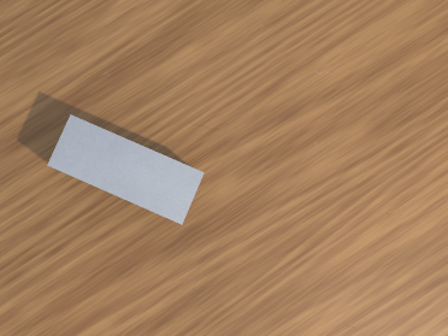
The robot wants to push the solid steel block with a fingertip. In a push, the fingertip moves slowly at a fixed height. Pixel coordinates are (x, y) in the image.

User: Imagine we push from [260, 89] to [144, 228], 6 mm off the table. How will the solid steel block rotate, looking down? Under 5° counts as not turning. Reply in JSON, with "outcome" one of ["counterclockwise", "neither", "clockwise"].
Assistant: {"outcome": "clockwise"}
